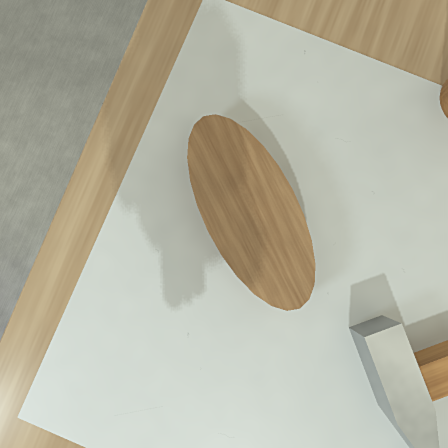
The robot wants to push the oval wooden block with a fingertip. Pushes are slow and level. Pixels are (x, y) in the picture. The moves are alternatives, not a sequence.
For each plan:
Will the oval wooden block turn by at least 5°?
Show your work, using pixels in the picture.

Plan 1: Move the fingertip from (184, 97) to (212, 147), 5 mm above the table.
Center of mass: (249, 212)
Looking along the push, its line passes 1 mm left of the center of mass.
That leaves almost no lever to turn it.
Answer: No

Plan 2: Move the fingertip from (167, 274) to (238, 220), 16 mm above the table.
Center of mass: (249, 212)
The line of the push goes through the center of mass.
That leaves almost no lever to turn it.
Answer: No

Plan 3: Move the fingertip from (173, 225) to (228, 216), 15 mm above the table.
Center of mass: (249, 212)
Looking along the push, its line passes 1 mm right of the center of mass.
That leaves almost no lever to turn it.
Answer: No
